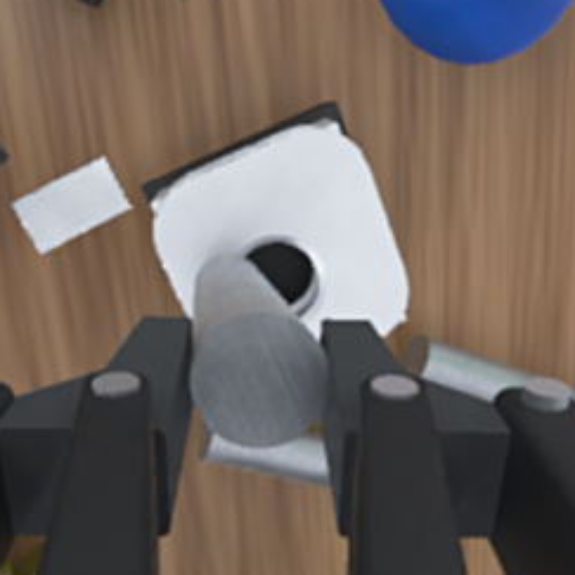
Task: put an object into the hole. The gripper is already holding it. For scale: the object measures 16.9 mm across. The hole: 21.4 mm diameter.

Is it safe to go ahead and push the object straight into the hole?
No. Tilt the object's tail end 3.4° left and 8.0° toward the bottom of the picture, pivoting on its tip. Move the object 12.0 mm right. Then push it straight in.
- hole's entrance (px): (277, 285)
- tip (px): (228, 289)
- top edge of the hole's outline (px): (277, 242)
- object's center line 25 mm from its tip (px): (233, 303)
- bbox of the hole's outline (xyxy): [234, 242, 319, 326]
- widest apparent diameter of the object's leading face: 69 px
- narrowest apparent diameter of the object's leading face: 69 px
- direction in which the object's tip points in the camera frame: [-0.10, -0.25, 0.96]
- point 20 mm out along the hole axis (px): (281, 308)

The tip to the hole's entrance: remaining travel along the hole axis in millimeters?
Unclear from nearly end-on: about 0 to 17 mm. A look from the side would help.
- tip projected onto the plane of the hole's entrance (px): (228, 285)
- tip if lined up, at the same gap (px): (277, 289)
